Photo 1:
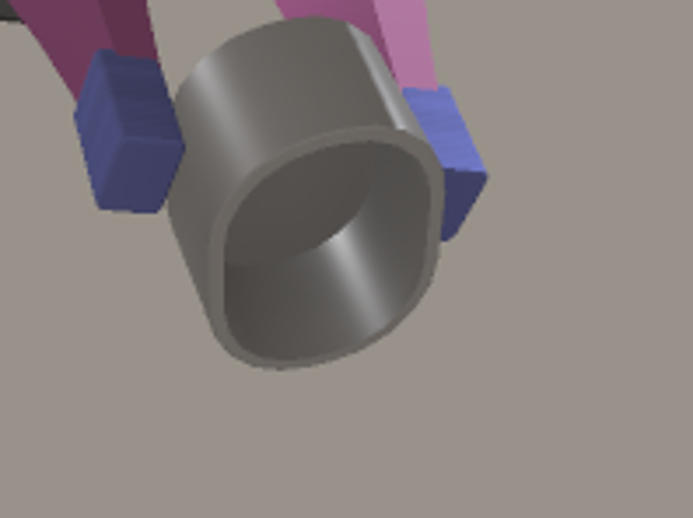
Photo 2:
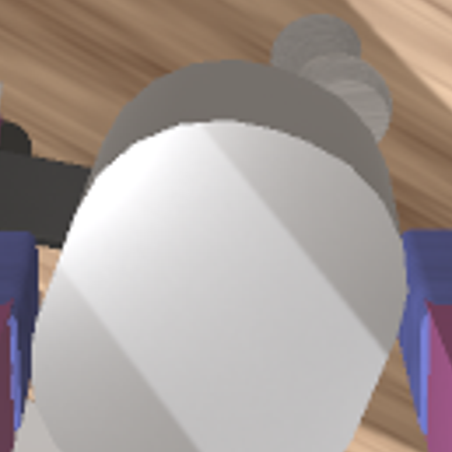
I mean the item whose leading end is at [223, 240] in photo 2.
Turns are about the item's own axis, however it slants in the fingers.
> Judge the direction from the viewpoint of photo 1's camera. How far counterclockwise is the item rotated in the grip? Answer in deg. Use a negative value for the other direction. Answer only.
21
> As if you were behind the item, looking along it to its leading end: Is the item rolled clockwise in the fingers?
Yes
